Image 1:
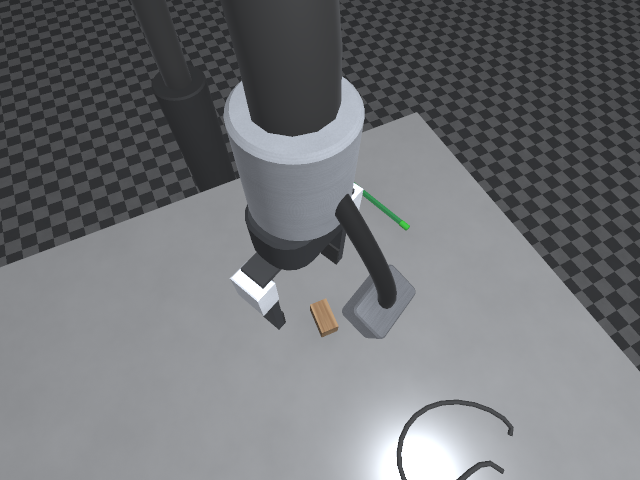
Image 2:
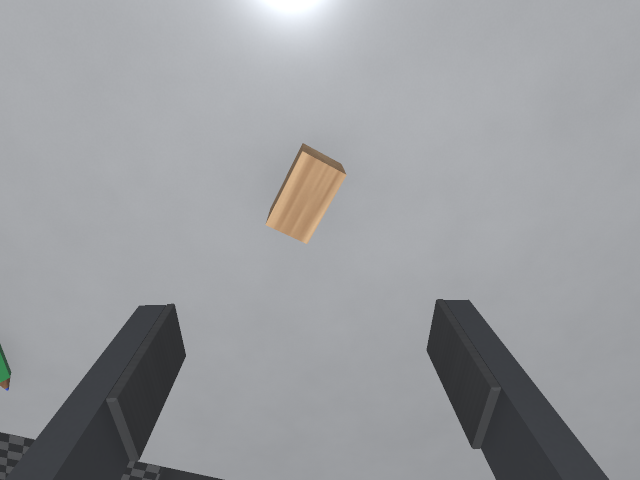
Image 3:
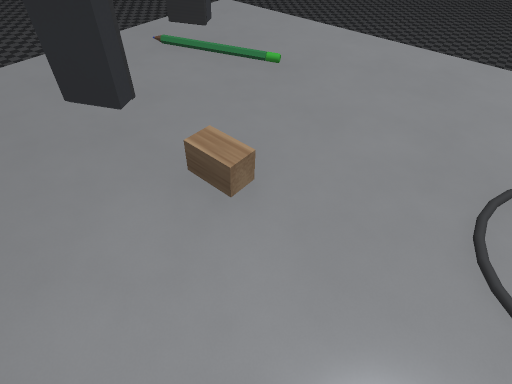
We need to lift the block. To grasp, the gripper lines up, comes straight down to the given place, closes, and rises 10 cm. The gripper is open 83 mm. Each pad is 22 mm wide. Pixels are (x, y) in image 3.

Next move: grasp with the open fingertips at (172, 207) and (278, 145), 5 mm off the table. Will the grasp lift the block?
Yes
